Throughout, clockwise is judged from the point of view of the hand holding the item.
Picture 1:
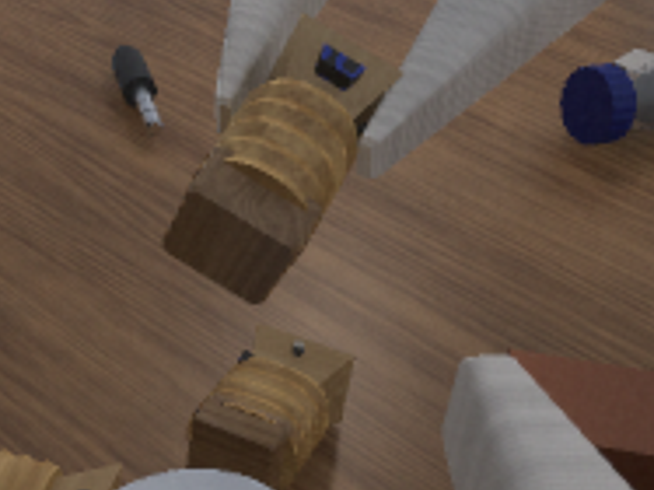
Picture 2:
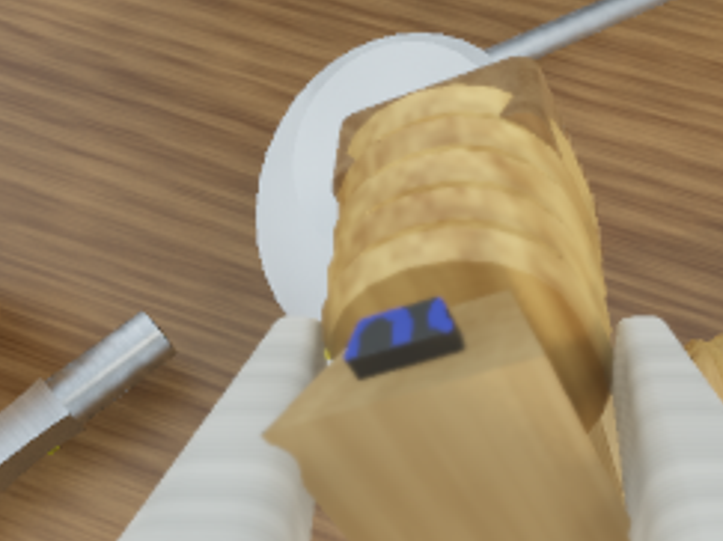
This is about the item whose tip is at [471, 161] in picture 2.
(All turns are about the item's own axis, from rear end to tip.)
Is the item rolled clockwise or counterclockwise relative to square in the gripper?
counterclockwise
